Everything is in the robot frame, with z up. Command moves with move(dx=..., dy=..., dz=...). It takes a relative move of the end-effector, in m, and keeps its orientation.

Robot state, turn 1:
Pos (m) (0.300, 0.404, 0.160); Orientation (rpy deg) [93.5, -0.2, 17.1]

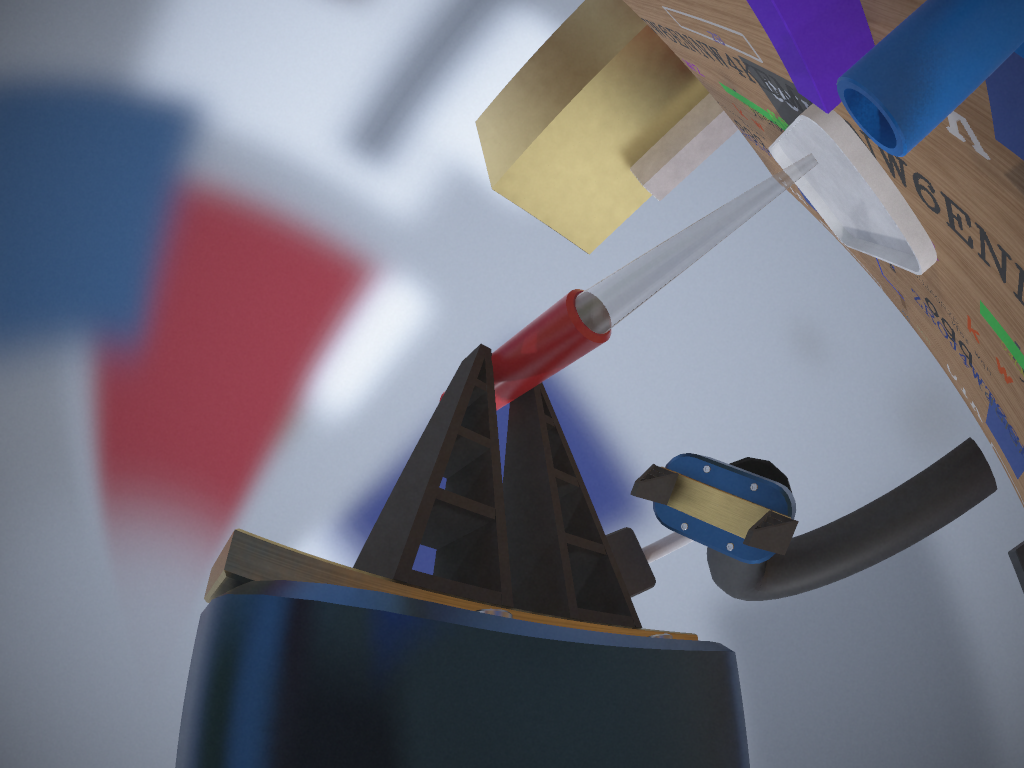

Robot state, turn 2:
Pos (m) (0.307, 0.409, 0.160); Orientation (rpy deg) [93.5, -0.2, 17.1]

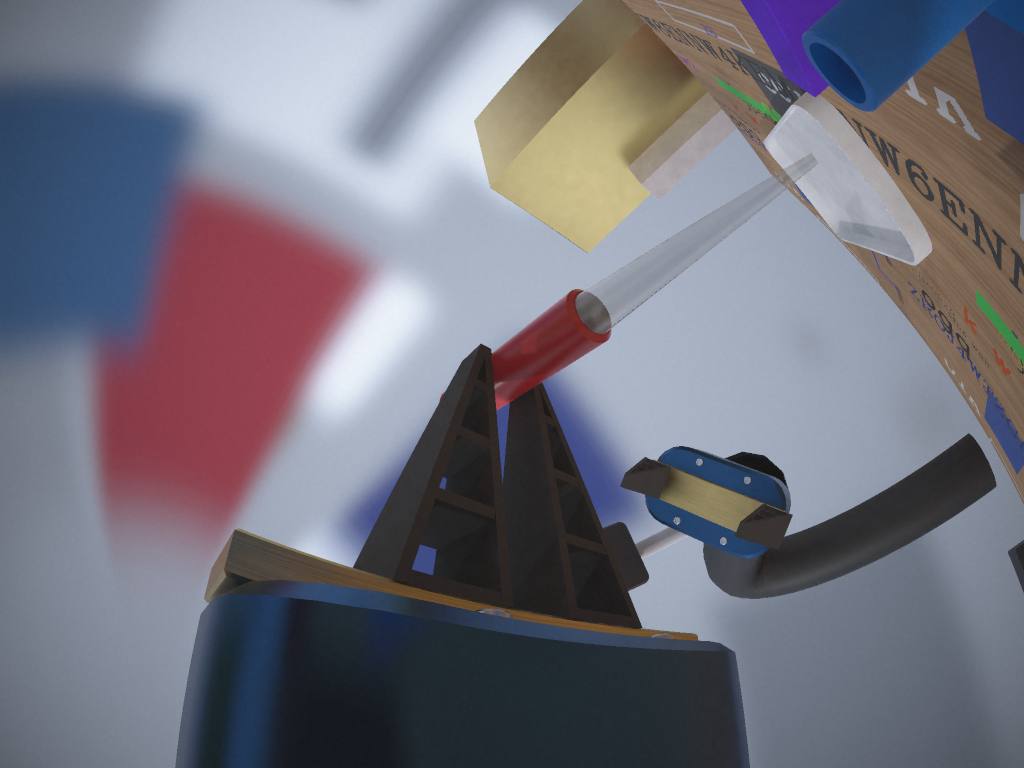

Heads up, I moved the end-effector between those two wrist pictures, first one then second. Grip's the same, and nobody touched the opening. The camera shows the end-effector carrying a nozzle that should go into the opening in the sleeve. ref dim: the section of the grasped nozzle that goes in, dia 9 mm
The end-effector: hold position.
move(dx=0.000, dy=0.000, dz=0.000)

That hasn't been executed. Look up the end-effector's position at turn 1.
(0.300, 0.404, 0.160)
